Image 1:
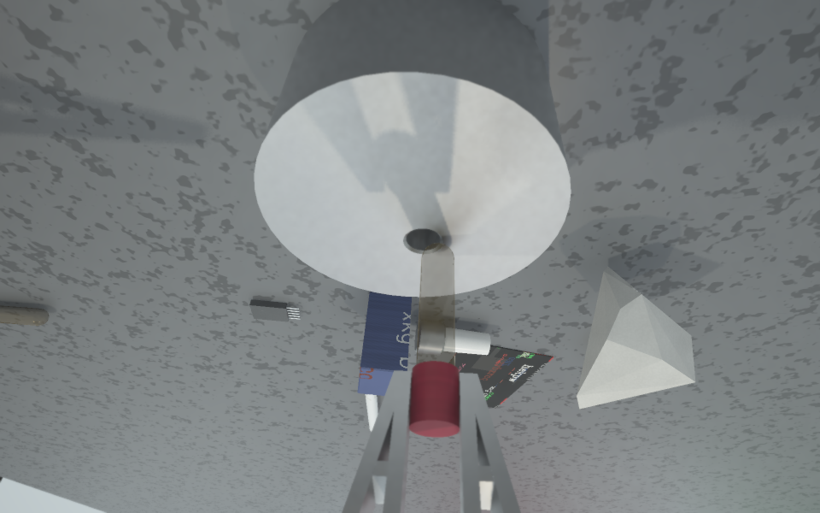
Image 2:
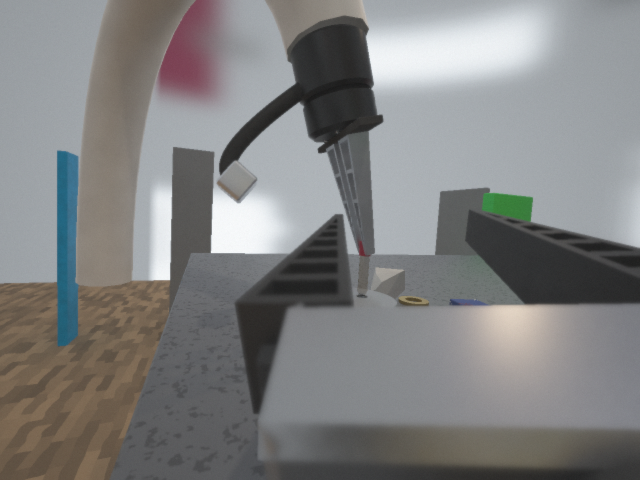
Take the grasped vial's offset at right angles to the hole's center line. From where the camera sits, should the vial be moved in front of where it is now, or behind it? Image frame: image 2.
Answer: in front

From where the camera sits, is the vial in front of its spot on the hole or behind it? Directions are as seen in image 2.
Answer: behind

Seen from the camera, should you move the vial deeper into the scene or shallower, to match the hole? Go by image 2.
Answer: Shallower
